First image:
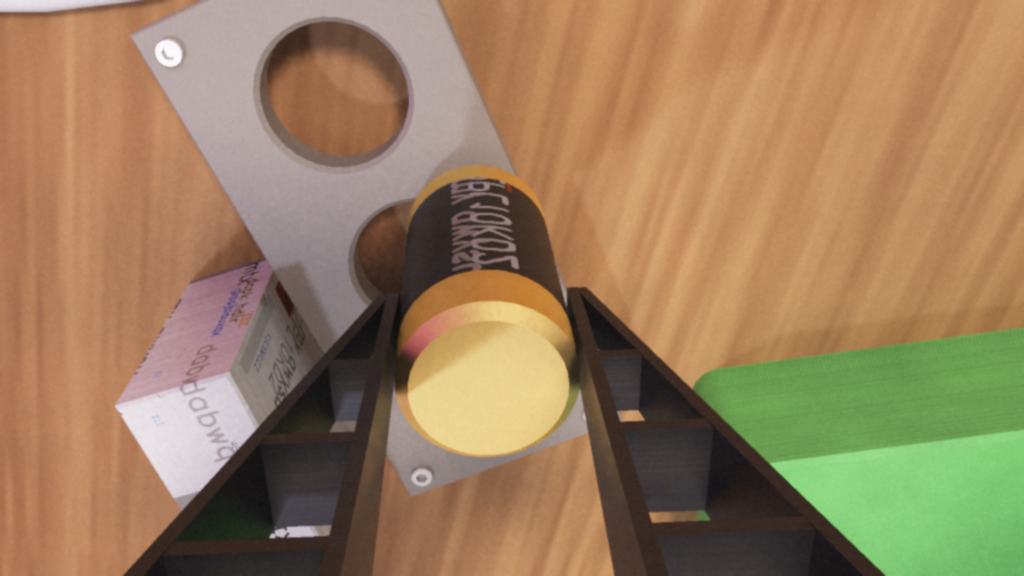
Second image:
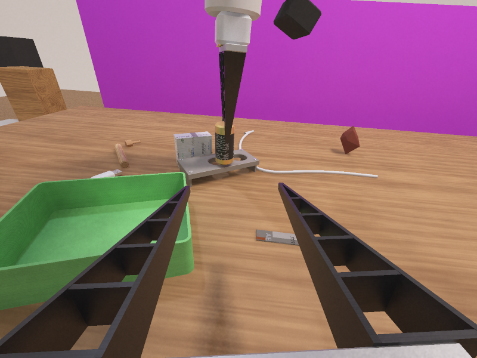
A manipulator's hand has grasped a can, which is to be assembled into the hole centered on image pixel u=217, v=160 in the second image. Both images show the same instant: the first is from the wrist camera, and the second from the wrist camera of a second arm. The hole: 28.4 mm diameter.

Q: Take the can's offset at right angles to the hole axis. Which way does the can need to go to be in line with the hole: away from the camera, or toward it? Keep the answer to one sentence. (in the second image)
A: It needs to go away from the camera.
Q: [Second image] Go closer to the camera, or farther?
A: Farther.
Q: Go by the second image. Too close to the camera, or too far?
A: Too close.
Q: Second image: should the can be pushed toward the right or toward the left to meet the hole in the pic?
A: toward the left
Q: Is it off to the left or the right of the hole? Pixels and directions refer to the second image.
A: right
